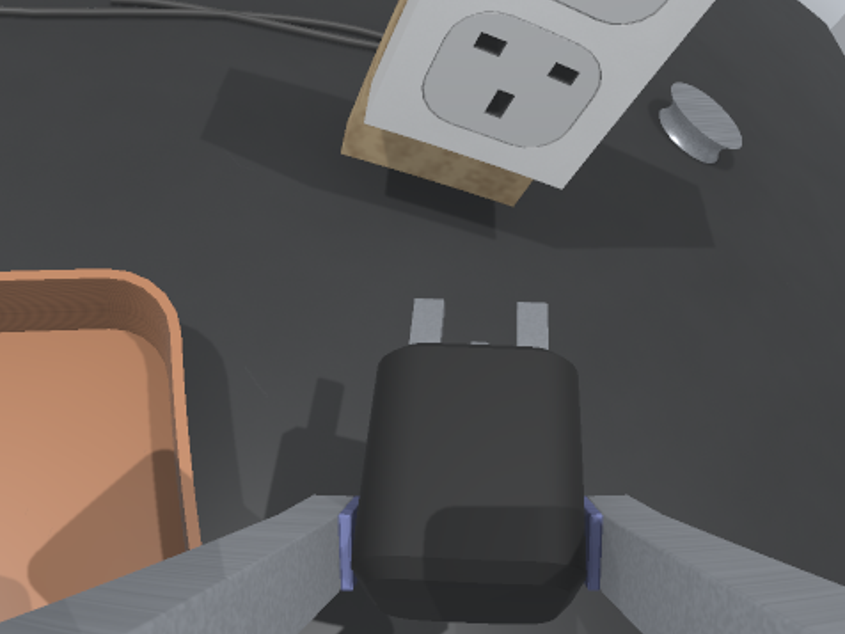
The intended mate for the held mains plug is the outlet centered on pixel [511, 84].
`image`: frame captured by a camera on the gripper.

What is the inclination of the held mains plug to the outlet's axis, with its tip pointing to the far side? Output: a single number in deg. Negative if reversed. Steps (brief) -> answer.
If it were straight, the held mains plug would be seen about 57° from end-on
It's seen about 53° from end-on
Its rear end leans 57 - 53 = 4° to the near side, so its tip points to the far side
So: 4

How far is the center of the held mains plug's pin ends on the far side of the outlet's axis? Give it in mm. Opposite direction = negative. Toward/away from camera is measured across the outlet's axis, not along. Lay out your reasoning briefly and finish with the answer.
Tip at (480, 331), outlet at (511, 84)
Gap along the axis ≈ 68.7 mm
Pushed straight in, it lands at (478, 136)
Its miss has a component of 50.5 px to the far side
Scale that way ≈ 2.74 px/mm
Offset = 50.5 / 2.74 = 18.4 mm
So: 18.4

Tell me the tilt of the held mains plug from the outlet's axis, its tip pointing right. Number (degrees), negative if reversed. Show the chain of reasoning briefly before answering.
Tip at (480, 331)
50 mm back along its center line: (470, 543)
If it were straight, that would be at (482, 548)
The difference has a component of 10.6 px left
At about 5.23 px/mm, that's 10.6 / 5.23 = 2.0 mm
Its rear end leans asin(2.0 / 50) = 2° that way, so its tip points right
So: 2

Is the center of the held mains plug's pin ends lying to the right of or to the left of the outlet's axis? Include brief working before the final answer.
Tip at (480, 331), outlet at (511, 84)
Gap along the axis ≈ 68.7 mm
Pushed straight in, it lands at (478, 136)
Its miss has a component of 35.7 px left
Scale that way ≈ 3.53 px/mm
Offset = 35.7 / 3.53 = 10.1 mm
So: Left

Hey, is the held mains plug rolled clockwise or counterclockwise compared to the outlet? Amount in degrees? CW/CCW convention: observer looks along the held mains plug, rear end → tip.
24° counterclockwise

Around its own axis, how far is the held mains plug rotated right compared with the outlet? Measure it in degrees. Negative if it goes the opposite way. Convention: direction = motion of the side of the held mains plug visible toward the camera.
-24

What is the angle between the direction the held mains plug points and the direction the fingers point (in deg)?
56

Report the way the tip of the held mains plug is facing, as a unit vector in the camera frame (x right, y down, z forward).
[0.04, -0.82, 0.56]

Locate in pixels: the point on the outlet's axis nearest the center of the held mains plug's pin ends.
(525, 280)
